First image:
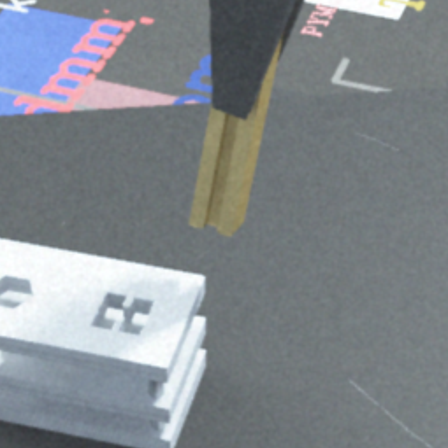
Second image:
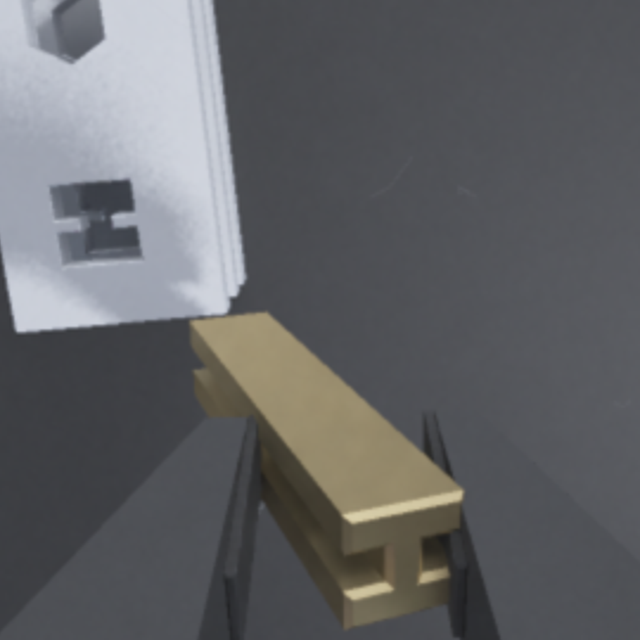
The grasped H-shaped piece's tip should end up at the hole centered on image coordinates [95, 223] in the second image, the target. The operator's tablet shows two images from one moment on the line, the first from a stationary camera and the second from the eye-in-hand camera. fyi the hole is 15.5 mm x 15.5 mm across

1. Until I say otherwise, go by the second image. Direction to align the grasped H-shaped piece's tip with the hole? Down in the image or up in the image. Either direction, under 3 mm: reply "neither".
Up
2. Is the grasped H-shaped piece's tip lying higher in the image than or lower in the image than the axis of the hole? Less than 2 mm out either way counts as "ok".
Lower
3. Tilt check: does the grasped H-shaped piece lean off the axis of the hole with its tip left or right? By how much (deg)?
Left, 20°
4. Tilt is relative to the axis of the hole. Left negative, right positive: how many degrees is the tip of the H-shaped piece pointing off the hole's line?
-20°
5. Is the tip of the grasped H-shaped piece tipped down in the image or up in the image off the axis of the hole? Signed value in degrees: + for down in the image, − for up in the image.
-4
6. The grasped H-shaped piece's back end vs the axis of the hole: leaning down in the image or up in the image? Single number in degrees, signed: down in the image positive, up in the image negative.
+4
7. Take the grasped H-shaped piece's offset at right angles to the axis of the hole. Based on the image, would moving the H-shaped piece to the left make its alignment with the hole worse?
No
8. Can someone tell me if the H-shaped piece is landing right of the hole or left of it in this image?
It's landing right of it.
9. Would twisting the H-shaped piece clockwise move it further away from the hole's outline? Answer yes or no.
Yes
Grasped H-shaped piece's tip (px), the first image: (216, 224)
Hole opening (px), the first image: (123, 313)
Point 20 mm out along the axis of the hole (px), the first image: (119, 264)
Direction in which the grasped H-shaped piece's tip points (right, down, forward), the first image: [-0.19, 0.85, 0.50]
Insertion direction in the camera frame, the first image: [-0.01, 0.66, 0.75]
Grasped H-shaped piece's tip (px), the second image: (229, 352)
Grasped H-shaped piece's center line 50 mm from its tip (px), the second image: (327, 468)
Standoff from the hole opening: 19.7 mm
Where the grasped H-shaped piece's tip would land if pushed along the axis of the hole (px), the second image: (240, 327)
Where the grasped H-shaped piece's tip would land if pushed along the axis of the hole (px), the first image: (216, 273)
